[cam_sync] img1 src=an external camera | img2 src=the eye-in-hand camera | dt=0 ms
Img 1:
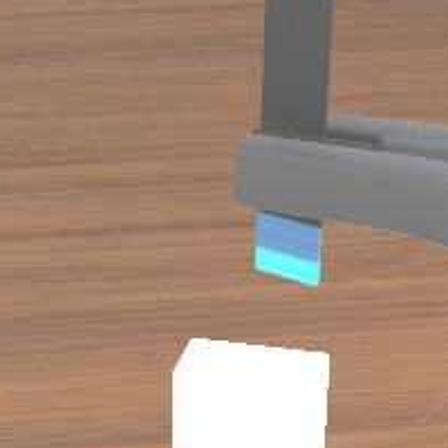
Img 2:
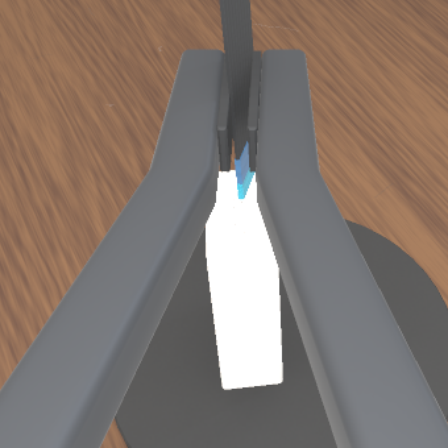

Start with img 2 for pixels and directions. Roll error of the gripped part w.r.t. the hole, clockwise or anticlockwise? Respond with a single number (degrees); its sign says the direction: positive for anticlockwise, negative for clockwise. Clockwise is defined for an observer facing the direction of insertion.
-21
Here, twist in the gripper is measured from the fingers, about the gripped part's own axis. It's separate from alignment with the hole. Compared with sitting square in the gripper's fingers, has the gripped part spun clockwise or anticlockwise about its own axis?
clockwise
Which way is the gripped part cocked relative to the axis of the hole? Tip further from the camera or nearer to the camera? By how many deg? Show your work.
If it were straight, the gripped part would be seen about 44° from end-on
It's seen about 44° from end-on
Its tail end leans 44 - 44 = 0°
=> 0°
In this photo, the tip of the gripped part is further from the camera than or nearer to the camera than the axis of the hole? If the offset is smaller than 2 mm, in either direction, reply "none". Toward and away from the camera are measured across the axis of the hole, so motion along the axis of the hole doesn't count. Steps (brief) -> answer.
Img 2: tip at (250, 176), hole at (238, 212)
Img 1: tip at (286, 276), hole at (252, 362)
Let g be the gap along the axis, d the offset away from img 2's camera, and s the offset to the right in img 2
s ≈ 2.8 mm
In img 2 it looks 6.3 mm out along the axis: 0.66 g + 0.75 d - 0.01 s = 6.3
In img 1 it looks 5.1 mm across the axis (right is positive): -0.98 d + 0.2 s = 5.1
Solving: g = 14.9 mm, d = -4.6 mm
=> nearer
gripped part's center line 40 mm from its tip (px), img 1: (297, 35)
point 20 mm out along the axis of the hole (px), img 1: (256, 250)
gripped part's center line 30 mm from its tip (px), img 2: (239, 47)
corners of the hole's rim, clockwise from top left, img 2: (232, 190), (241, 189), (245, 236), (236, 237)
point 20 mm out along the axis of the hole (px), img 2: (232, 140)
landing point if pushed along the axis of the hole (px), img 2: (254, 229)
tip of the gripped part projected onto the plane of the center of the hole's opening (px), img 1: (283, 358)
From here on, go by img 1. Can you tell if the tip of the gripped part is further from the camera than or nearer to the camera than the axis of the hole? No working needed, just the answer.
further
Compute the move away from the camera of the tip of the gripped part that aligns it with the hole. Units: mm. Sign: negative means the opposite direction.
-1.8
